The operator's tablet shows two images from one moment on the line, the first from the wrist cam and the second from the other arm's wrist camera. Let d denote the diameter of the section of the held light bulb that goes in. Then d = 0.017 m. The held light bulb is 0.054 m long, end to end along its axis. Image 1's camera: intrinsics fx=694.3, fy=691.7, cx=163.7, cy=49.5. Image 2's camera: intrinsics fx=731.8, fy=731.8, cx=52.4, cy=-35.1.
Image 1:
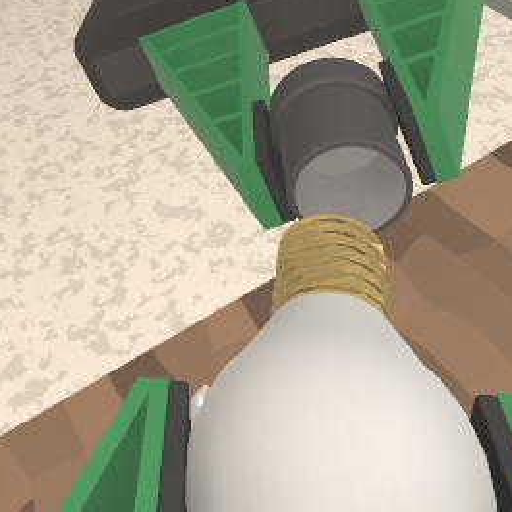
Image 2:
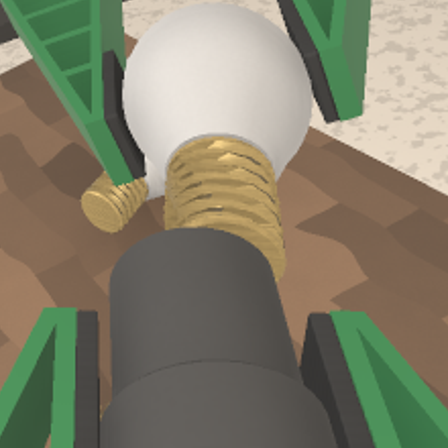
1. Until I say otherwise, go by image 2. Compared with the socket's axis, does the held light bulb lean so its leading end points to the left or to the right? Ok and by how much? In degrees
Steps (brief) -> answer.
Leading end at (224,263)
50 mm back along its center line: (212,54)
If it were straight, that would be at (183,60)
The difference has a component of 29.8 px to the right
At about 5.13 px/mm, that's 29.8 / 5.13 = 5.8 mm
Its back end leans asin(5.8 / 50) = 7° that way, so its leading end points to the left
Final answer: 7° left
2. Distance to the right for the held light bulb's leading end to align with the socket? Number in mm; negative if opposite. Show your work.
Leading end at (224,263), socket at (190,284)
Gap along the axis ≈ 7.4 mm
Pushed straight in, it lands at (234,310)
Its miss has a component of 38.3 px to the right
Scale that way ≈ 7.94 px/mm
Offset = 38.3 / 7.94 = 4.8 mm
Final answer: -4.8
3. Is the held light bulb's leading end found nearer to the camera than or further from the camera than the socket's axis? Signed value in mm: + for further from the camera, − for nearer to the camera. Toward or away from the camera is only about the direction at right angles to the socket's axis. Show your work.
Image 2: leading end at (224,263), socket at (190,284)
Image 1: leading end at (330,252), socket at (349,192)
Let g be the gap along the axis, d the offset away from image 2's camera, and s the offset to the right in image 2
s ≈ 4.8 mm
In image 2 it looks 2.2 mm out along the axis: 0.77 g - 0.64 d + 0.02 s = 2.2
In image 1 it looks 8.7 mm out along the axis: 0.62 g + 0.78 d - 0.06 s = 8.7
Solving: g = 7.4 mm, d = 5.6 mm
Final answer: 5.6
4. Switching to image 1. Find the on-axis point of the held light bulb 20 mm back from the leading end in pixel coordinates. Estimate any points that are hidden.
(331,356)
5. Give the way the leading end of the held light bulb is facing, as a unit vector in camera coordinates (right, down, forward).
[0.20, -0.45, 0.87]
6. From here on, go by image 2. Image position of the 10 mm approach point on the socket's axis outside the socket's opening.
(181,224)
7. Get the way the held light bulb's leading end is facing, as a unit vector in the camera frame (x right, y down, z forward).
[-0.16, 0.47, -0.87]
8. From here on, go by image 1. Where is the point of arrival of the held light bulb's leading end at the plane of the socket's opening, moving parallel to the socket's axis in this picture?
(324,222)
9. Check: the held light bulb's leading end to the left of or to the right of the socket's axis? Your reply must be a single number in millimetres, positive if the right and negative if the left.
-5.0
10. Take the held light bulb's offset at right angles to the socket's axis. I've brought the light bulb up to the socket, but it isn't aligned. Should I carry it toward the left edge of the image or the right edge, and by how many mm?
The right edge, 5.0 mm
